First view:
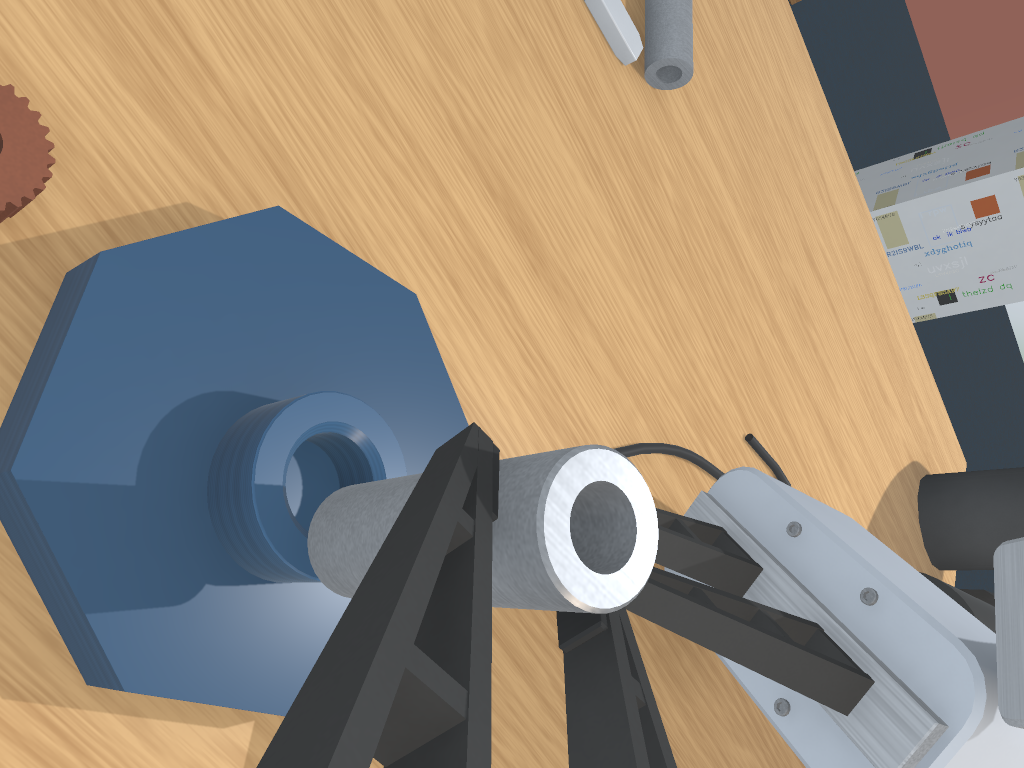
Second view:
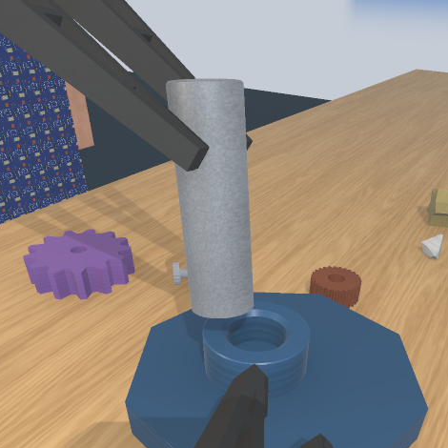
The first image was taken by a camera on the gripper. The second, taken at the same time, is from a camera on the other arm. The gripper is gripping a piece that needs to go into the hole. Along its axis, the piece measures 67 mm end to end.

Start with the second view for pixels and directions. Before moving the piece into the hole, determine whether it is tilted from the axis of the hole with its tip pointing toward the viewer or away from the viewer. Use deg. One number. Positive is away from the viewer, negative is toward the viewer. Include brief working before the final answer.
If it were straight, the piece would be seen about 57° from end-on
It's seen about 68° from end-on
Its back end leans 68 - 57 = 11° away from the viewer, so its tip points toward the viewer
So: -11
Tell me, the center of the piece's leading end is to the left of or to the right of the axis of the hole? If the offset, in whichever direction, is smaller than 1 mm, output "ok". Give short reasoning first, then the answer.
Tip at (222, 305), hole at (256, 329)
Gap along the axis ≈ 10.3 mm
Pushed straight in, it lands at (223, 329)
Its miss has a component of 33.1 px to the left
Scale that way ≈ 2.77 px/mm
Offset = 33.1 / 2.77 = 11.9 mm
So: left
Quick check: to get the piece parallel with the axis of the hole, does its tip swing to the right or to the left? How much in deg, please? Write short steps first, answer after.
Tip at (222, 305)
50 mm back along its center line: (210, 149)
If it were straight, that would be at (218, 154)
The difference has a component of 9.6 px to the left
At about 3.51 px/mm, that's 9.6 / 3.51 = 2.7 mm
Its back end leans asin(2.7 / 50) = 3° that way, so its tip points to the right
So: 3° left
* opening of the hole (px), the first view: (337, 484)
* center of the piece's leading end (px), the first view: (360, 540)
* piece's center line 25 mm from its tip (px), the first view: (429, 536)
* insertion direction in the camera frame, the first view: [-0.75, 0.16, 0.64]
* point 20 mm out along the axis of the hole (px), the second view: (258, 281)
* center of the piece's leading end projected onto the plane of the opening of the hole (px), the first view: (327, 542)
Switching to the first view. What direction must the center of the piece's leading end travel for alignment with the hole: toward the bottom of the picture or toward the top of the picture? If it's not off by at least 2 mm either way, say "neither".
up
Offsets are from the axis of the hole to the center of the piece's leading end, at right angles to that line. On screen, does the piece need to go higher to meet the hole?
Yes
